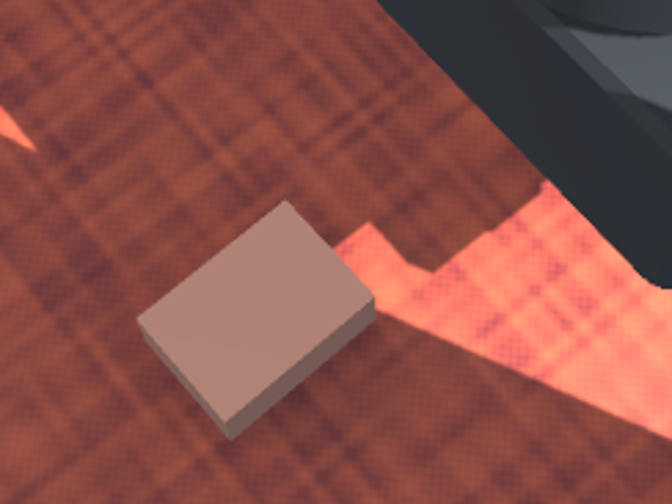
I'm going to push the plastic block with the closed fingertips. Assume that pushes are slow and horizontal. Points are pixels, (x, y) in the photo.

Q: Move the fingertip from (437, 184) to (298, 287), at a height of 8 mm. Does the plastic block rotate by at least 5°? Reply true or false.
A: false
